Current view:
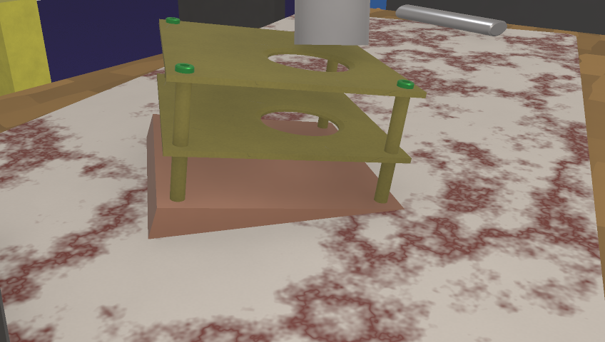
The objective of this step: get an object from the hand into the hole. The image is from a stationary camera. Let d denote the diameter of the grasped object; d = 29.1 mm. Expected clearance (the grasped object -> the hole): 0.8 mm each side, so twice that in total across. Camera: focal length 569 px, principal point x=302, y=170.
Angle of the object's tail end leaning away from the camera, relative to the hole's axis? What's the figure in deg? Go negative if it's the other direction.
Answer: 10.6

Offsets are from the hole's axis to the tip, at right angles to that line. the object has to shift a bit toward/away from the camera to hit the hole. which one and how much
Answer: toward, 16 mm

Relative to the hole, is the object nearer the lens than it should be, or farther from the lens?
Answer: Farther

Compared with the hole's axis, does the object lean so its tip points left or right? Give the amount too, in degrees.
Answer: Right, 7.7°
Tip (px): x=331, y=44
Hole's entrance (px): x=309, y=59
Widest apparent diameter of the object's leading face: 74 px
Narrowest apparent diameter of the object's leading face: 0 px
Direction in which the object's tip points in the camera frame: [-0.01, 0.98, 0.22]
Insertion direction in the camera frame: [-0.14, 0.91, 0.39]
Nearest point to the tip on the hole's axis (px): x=310, y=49
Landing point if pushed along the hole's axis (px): x=329, y=53
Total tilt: 13.0°
